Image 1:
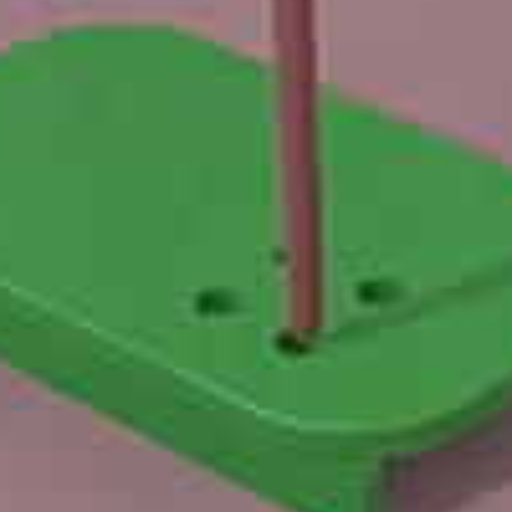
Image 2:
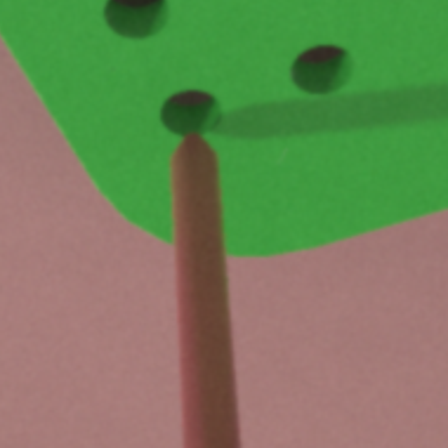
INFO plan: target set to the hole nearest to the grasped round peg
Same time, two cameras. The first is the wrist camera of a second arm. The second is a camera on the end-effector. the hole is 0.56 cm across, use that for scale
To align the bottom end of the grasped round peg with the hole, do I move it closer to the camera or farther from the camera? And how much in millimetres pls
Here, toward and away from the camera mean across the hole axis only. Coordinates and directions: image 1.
Farther, 2 mm
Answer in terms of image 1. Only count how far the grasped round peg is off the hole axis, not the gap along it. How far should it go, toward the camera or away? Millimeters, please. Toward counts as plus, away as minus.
-2 mm
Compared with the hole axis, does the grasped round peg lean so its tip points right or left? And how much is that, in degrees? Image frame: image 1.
0°
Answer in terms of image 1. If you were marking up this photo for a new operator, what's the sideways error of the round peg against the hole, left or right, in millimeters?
Right, 1 mm
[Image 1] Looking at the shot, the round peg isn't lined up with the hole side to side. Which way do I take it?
Left
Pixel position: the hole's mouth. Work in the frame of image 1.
[300, 340]
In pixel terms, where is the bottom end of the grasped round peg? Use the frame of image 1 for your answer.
[307, 335]
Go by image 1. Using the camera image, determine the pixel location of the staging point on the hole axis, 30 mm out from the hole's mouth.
[289, 104]
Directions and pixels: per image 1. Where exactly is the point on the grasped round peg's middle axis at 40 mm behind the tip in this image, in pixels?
[293, 12]
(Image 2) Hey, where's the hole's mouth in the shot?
[191, 113]
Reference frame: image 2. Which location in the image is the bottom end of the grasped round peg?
[193, 141]
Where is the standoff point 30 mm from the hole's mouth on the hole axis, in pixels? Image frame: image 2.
[207, 379]
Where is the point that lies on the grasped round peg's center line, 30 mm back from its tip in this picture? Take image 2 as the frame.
[210, 412]
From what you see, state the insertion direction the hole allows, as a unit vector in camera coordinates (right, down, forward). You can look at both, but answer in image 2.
[0.00, -0.73, 0.68]
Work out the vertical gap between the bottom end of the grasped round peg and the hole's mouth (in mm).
2 mm
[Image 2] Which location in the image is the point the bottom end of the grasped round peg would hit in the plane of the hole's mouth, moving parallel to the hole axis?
[192, 128]
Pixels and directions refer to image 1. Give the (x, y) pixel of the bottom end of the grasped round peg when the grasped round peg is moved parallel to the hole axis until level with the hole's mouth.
[308, 348]
